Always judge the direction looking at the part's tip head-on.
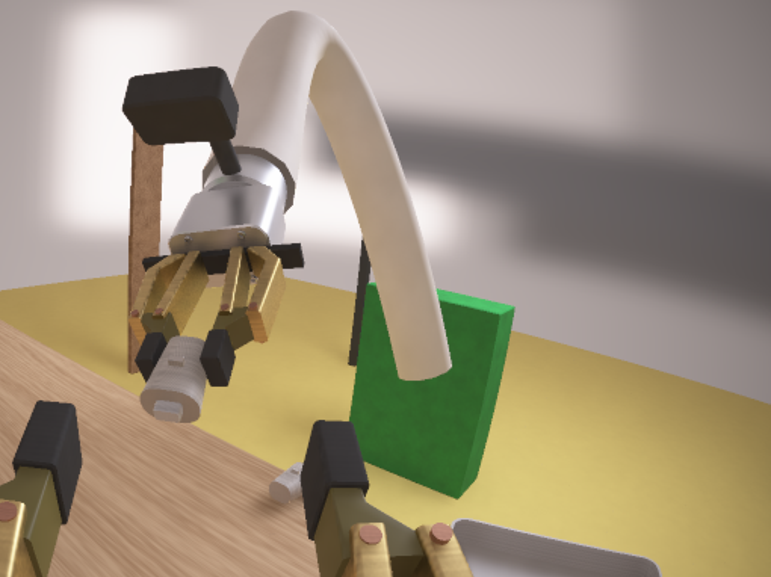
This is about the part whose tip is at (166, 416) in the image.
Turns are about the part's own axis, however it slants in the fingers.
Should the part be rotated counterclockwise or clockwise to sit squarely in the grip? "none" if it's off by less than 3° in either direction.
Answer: counterclockwise
